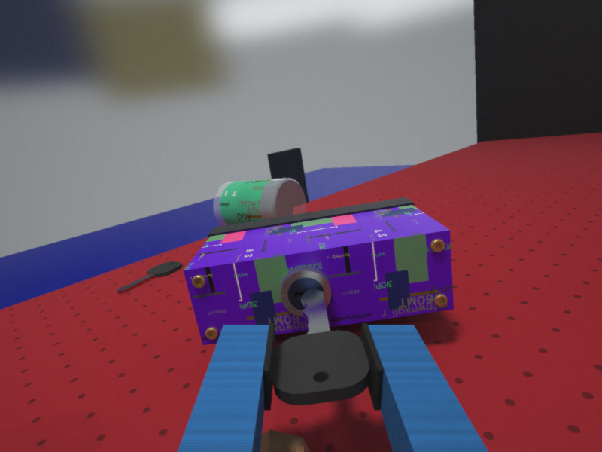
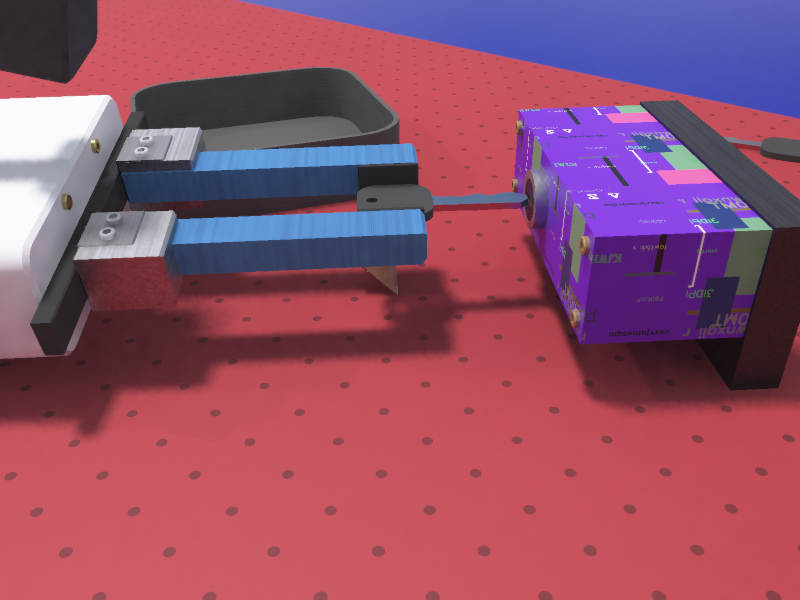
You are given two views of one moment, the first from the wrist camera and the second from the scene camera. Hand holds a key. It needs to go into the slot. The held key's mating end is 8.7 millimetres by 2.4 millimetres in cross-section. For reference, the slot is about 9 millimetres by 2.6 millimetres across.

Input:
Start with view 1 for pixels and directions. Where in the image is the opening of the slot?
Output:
(306, 294)

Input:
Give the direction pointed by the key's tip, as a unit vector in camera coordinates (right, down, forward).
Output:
[0.00, -0.26, 0.97]

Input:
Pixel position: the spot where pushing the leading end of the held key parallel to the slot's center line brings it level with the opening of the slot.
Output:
(311, 290)

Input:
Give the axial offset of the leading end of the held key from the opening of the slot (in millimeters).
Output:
1.3 mm

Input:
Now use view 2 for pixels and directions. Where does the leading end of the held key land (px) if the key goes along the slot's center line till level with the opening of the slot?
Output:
(530, 199)

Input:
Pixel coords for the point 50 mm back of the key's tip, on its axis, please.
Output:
(382, 204)

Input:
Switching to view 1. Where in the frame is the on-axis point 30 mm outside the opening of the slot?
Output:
(308, 335)

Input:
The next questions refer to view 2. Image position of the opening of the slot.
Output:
(529, 199)

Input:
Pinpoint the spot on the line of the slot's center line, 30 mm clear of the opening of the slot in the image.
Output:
(443, 203)

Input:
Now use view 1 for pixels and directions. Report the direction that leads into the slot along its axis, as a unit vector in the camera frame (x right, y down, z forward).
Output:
[0.00, -0.27, 0.96]

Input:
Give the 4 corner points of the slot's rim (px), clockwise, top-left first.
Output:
(294, 293), (316, 289), (317, 295), (295, 298)

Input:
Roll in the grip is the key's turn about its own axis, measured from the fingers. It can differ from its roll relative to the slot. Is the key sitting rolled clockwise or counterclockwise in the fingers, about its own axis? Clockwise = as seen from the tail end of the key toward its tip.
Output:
Counterclockwise

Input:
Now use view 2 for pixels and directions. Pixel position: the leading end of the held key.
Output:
(527, 199)

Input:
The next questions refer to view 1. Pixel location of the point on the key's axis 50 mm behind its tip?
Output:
(320, 373)

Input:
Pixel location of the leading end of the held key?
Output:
(311, 292)

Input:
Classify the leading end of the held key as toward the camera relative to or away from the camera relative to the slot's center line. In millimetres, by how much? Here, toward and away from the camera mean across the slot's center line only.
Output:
Toward, 1.3 mm

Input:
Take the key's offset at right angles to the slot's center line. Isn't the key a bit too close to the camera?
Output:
Yes
